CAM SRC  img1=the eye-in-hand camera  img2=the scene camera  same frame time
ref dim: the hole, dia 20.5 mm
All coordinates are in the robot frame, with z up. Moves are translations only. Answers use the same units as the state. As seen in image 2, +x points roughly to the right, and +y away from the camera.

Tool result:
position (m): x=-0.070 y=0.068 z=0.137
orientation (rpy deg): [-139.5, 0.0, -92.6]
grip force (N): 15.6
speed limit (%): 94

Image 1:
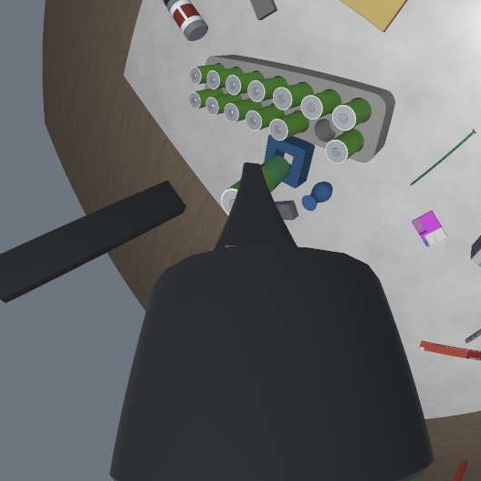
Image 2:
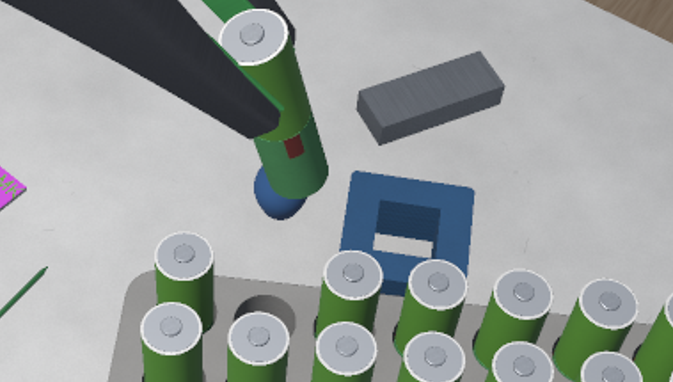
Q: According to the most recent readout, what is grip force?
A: 15.6 N
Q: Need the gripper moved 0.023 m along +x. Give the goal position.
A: x=-0.047 y=0.068 z=0.137
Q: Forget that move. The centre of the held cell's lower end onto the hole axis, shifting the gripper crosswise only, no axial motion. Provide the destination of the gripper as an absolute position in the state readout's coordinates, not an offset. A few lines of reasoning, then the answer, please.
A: Now at x=-0.070 y=0.068 z=0.137
Move by x=-0.006 y=-0.017 z=0.000
x: -0.070 - 0.006 = -0.076
y: 0.068 - 0.017 = 0.051
z: 0.137 + 0.000 = 0.137
Final answer: x=-0.076 y=0.051 z=0.137
